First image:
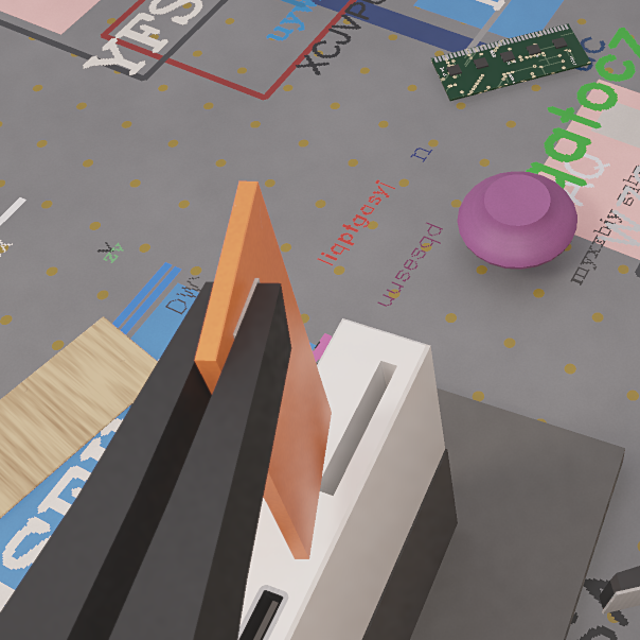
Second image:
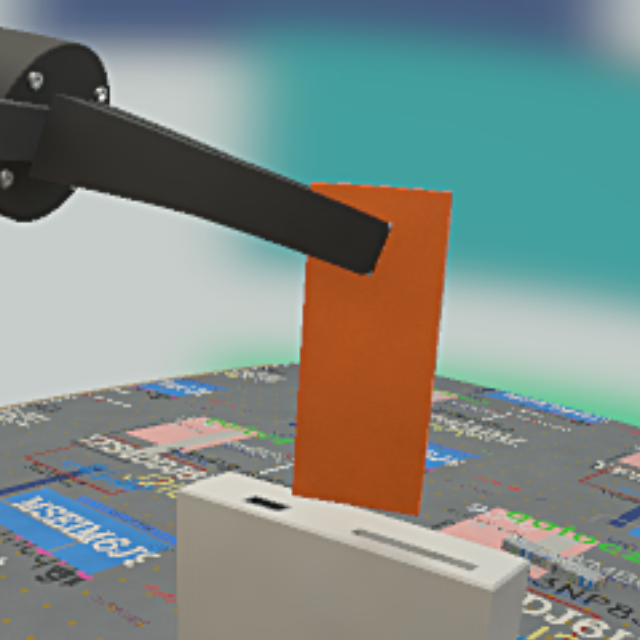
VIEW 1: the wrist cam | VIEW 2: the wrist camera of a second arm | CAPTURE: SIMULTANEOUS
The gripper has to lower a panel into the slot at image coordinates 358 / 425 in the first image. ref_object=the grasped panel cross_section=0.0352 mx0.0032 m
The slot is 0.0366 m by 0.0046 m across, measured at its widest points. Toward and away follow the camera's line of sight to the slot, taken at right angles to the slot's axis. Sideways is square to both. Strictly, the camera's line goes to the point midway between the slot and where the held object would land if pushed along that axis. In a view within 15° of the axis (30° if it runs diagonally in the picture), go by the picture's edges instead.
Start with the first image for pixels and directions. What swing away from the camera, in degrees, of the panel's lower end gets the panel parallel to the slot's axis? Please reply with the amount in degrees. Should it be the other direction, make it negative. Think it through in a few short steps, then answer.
If it were straight, the panel would be seen about 26° from end-on
It's seen about 26° from end-on
Its rear end leans 26 - 26 = 0°
=> 0
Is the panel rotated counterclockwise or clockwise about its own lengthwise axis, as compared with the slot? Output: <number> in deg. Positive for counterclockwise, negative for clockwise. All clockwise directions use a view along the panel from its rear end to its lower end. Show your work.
Across its lower end, its midline runs from (307,482) to (321,482)
Matched to the slot, that would run from (307,480) to (320,484)
So it's rolled about 18° counterclockwise
=> 18
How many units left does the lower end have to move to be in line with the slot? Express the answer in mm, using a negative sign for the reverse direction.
-13.5
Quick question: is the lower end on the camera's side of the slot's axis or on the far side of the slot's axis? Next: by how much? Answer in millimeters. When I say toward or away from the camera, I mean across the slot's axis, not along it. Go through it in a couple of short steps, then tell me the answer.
The first image: lower end at (314,482), slot at (358,425)
The second image: lower end at (355,504), slot at (412,548)
Let g be the gap along the axis, d the offset away from the first image's camera, and s the offset to the right in the first image
s ≈ -13.5 mm
In the first image it looks -9.3 mm out along the axis: 0.47 g + 0.88 d + 0.05 s = -9.3
In the second image it looks 10.1 mm out along the axis: 0.93 g + 0.1 d - 0.36 s = 10.1
Solving: g = 7.1 mm, d = -13.6 mm
=> 13.6 mm to the camera's side
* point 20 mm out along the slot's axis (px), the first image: (346,384)
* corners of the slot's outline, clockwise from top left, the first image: (380,360), (397,365), (333,496), (315,489)
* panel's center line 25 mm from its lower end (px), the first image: (294,432)
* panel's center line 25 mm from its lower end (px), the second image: (362,414)
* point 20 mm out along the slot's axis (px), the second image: (421,476)
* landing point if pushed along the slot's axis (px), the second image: (353,528)
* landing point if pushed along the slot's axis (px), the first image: (319,495)
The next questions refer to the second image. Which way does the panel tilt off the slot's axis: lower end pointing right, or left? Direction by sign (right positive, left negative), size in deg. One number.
0
